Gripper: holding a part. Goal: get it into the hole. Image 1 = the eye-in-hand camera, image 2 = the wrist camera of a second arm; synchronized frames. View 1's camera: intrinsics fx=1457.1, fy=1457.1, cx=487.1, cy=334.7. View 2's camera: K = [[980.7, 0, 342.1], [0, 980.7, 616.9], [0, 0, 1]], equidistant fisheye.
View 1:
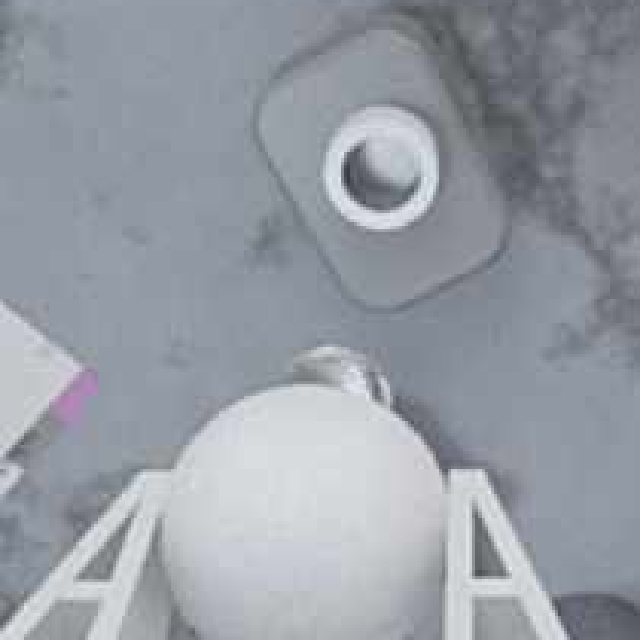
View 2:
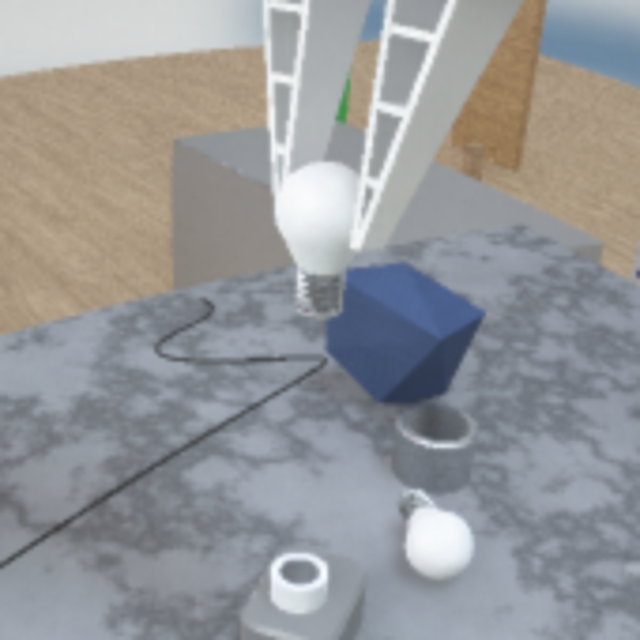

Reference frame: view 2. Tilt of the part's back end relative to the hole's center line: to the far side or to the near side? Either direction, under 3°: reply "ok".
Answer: ok
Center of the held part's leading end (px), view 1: (333, 400)
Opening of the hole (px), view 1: (381, 174)
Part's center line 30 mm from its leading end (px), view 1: (302, 552)
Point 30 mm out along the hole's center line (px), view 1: (368, 231)
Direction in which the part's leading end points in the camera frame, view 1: [-0.02, -0.36, 0.93]
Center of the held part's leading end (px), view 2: (318, 308)
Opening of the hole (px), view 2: (299, 571)
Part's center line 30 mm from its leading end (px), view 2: (326, 196)
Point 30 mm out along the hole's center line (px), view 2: (305, 490)
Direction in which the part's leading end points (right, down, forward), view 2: [-0.08, 0.73, 0.68]
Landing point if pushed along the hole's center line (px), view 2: (300, 571)
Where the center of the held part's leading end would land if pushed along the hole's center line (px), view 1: (381, 175)
